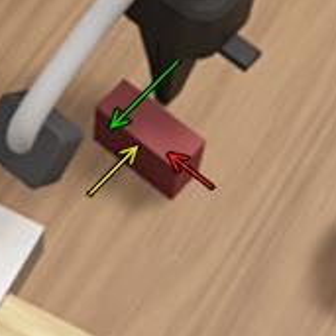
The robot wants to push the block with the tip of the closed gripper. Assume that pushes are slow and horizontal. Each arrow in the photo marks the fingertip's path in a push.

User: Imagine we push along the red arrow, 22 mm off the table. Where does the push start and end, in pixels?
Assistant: From [211, 187] to [170, 154]

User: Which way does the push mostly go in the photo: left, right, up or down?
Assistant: left

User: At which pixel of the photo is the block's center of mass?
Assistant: [147, 140]

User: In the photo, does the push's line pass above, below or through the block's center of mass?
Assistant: Through it

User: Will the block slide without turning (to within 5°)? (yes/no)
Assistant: yes
